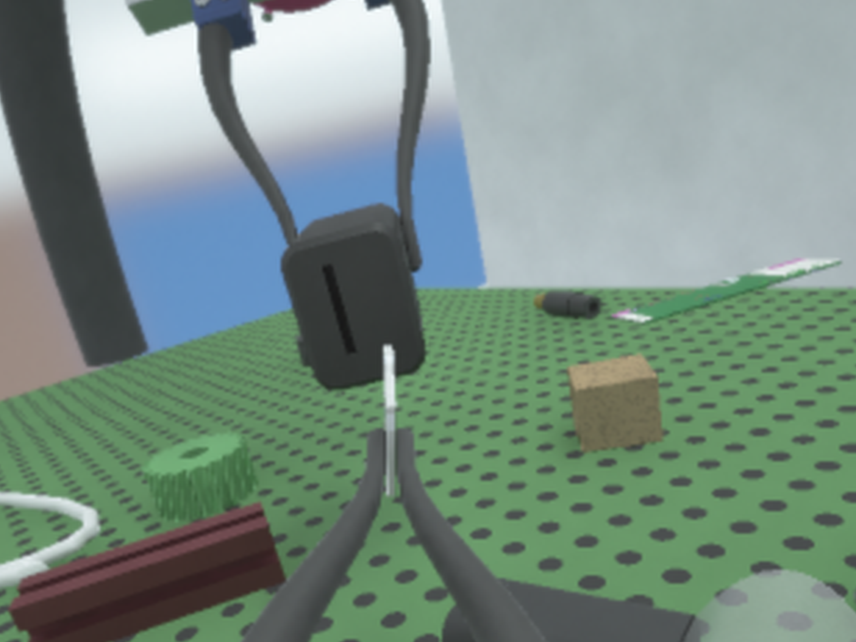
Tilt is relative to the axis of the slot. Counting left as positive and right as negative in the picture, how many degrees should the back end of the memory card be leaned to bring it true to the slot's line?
2.8°
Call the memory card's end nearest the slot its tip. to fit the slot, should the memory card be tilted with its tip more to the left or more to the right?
right
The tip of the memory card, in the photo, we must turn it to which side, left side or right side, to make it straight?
right
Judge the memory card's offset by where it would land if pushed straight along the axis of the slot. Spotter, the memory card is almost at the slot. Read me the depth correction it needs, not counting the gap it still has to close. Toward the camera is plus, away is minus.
+15 mm
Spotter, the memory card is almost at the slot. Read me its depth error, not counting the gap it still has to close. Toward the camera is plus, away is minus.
-15 mm
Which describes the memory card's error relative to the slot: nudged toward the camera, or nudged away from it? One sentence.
It's nudged away from the camera.
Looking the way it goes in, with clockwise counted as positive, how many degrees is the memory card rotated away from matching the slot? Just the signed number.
+13.7
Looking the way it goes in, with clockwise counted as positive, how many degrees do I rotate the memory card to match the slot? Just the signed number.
-13.7
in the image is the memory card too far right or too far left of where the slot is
too far right
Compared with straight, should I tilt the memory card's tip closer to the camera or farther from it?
Farther from the camera.
